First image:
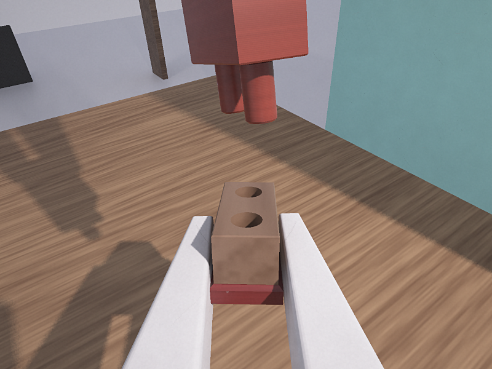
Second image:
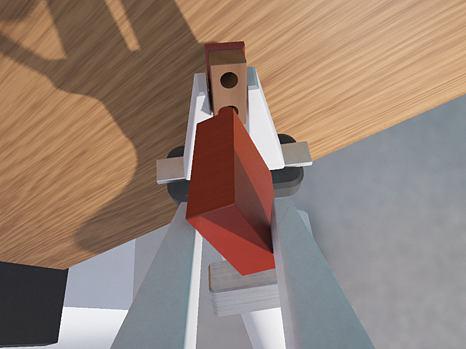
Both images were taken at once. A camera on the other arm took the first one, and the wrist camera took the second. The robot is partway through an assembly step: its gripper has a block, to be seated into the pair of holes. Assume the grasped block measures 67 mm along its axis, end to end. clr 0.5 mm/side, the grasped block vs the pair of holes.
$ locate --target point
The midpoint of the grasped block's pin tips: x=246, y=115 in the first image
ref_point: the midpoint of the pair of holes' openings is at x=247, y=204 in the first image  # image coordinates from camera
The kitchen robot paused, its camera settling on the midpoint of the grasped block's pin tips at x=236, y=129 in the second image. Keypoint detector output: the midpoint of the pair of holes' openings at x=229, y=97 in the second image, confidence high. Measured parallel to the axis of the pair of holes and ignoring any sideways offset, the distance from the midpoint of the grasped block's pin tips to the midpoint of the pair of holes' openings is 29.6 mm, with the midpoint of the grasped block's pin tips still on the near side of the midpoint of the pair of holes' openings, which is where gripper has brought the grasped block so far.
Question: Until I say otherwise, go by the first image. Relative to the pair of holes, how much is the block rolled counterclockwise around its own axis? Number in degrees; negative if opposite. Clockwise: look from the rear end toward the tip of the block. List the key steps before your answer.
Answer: Across its tip, its midline runs from x=233, y=118 to x=259, y=112
Matched to the pair of holes, that would run from x=232, y=117 to x=261, y=113
So it's rolled about 25° counterclockwise
So: 25

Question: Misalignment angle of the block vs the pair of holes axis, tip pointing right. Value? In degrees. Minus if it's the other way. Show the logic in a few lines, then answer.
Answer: Tip at x=246, y=115
20 mm back along its center line: x=238, y=43
If it were straight, that would be at x=246, y=42
The difference has a component of 7.7 px left
At about 3.63 px/mm, that's 7.7 / 3.63 = 2.1 mm
Its rear end leans asin(2.1 / 20) = 6° that way, so its tip points right
So: 6

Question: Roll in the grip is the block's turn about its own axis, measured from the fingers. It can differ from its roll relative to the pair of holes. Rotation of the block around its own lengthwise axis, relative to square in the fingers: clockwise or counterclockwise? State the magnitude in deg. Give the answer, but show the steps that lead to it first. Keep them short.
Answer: Across its tip, its midline runs from x=233, y=118 to x=259, y=112
Square in the fingers, that would run from x=232, y=117 to x=261, y=113
So it's rolled about 25° counterclockwise
So: Counterclockwise, 25°

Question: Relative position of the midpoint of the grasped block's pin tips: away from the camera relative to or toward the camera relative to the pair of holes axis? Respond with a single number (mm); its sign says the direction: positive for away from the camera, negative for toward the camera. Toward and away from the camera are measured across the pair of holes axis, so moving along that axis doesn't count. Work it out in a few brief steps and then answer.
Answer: The first image: tip at x=246, y=115, pair of holes at x=247, y=204
The second image: tip at x=236, y=129, pair of holes at x=229, y=97
Let g be the gap along the axis, d the offset away from the first image's camera, and s the offset to the right in the first image
s ≈ 0.0 mm
In the first image it looks 26.5 mm out along the axis: 0.9 g + 0.44 d = 26.5
In the second image it looks 15.7 mm out along the axis: 0.53 g - 0.84 d + 0.09 s = 15.7
Solving: g = 29.5 mm, d = -0.1 mm
So: -0.1
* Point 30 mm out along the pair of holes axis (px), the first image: x=246, y=114
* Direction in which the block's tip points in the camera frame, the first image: [0.12, 0.92, 0.38]
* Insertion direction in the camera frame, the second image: [-0.11, -0.70, 0.70]
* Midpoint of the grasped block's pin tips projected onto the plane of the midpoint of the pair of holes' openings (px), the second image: x=229, y=97
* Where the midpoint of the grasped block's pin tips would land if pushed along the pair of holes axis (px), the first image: x=247, y=204
